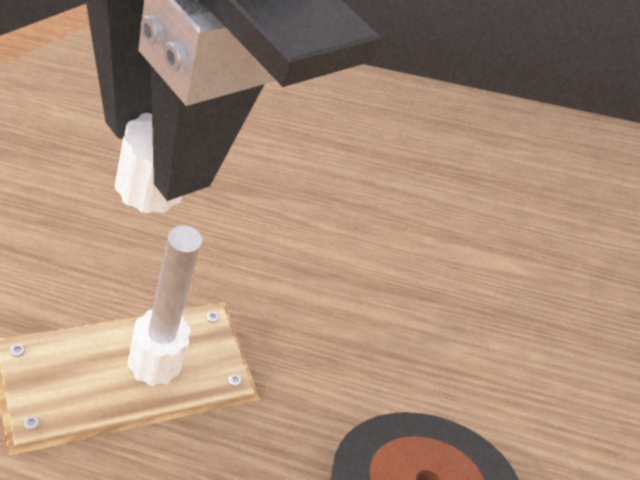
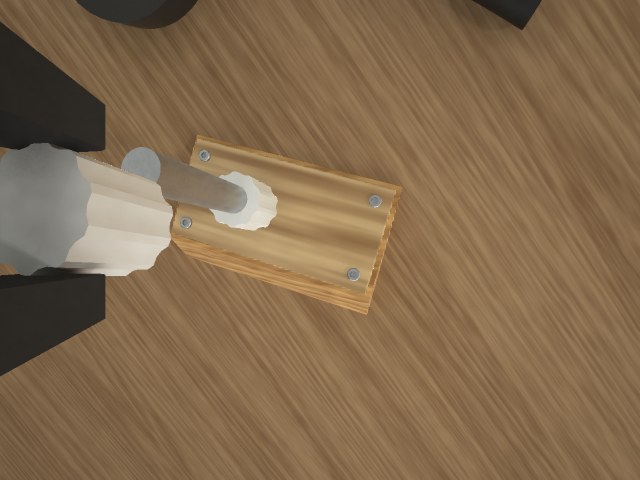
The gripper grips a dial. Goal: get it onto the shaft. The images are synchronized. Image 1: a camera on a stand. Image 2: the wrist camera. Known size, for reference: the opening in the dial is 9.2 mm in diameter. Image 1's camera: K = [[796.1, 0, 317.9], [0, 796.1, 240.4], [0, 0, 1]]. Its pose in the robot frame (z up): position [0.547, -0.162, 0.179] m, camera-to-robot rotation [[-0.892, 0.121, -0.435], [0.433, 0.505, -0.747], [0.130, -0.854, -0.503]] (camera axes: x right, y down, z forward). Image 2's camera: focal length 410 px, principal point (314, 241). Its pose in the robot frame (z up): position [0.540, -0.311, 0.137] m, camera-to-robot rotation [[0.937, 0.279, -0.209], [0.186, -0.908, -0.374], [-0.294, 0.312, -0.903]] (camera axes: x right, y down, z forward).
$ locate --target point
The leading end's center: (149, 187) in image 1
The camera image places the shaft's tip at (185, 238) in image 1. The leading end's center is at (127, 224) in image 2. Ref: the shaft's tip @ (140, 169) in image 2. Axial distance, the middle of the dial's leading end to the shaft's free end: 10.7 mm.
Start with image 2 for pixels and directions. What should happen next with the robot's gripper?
Swing the dial's tail end 3 deg down in the image, pivoting on its leading end. Move the dial 10 mm up in the image and 8 mm away from the camera. Then push it straight on.

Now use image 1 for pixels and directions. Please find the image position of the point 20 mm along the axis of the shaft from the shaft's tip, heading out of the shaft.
(197, 187)

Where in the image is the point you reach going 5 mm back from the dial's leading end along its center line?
(152, 174)

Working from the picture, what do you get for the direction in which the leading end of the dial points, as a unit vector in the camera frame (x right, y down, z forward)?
[-0.31, 0.58, 0.75]

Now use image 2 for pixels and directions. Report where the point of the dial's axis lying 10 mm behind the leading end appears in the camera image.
(82, 216)

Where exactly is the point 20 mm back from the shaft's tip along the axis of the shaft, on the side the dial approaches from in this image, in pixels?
(57, 143)

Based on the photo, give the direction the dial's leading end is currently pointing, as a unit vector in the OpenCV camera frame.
[0.21, 0.08, 0.97]

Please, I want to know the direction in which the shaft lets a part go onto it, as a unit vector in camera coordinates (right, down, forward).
[0.21, 0.03, 0.98]

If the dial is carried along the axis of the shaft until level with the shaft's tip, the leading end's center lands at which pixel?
(163, 228)

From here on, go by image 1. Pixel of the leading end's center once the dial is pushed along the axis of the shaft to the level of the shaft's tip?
(144, 213)
